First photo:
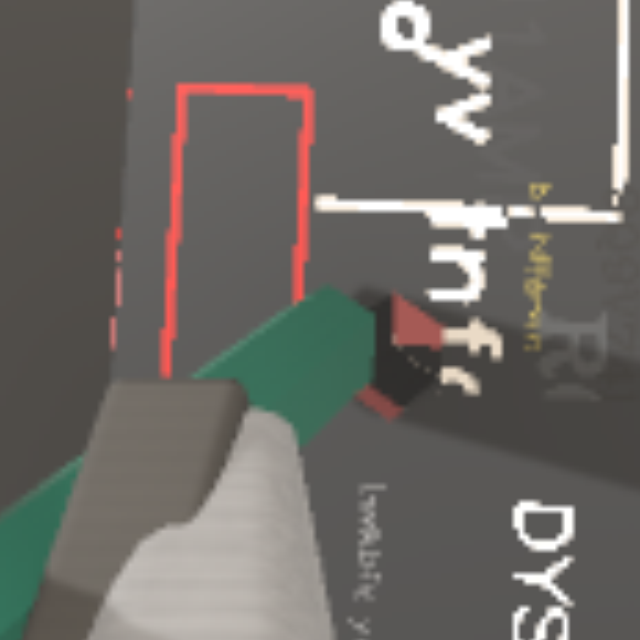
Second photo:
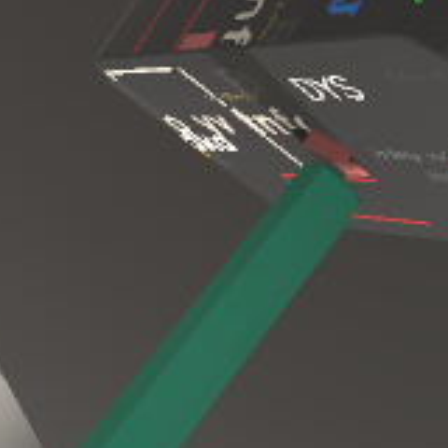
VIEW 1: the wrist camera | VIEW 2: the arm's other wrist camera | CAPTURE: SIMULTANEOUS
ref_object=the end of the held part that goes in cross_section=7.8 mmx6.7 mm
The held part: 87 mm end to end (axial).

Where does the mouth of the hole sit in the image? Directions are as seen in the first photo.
(392, 356)
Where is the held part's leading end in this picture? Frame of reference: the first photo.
(325, 345)
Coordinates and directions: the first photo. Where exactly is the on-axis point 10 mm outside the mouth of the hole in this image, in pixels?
(334, 404)
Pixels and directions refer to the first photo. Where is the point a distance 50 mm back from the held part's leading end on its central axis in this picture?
(55, 569)
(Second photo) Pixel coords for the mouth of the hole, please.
(324, 146)
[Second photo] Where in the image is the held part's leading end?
(335, 181)
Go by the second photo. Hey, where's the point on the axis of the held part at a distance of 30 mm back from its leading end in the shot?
(154, 415)
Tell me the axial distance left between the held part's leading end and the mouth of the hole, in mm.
1.9 mm
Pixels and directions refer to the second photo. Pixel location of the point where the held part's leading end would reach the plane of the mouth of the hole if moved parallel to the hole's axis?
(343, 166)
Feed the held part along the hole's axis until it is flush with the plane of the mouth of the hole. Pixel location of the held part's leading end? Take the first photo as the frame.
(336, 337)
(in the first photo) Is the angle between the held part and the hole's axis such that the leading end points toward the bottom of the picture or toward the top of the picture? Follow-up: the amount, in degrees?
Down, 4.9°
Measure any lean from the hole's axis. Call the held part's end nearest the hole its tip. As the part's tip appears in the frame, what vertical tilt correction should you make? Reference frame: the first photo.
Tip tilted up
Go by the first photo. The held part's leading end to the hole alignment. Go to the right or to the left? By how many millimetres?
Right, 4.0 mm
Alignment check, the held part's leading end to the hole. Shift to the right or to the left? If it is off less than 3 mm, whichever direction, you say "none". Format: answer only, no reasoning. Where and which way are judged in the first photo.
Right
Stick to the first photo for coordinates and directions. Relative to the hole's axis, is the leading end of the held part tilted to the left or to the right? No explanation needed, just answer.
Left
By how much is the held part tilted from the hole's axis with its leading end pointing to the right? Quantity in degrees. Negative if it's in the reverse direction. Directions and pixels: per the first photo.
-8.3
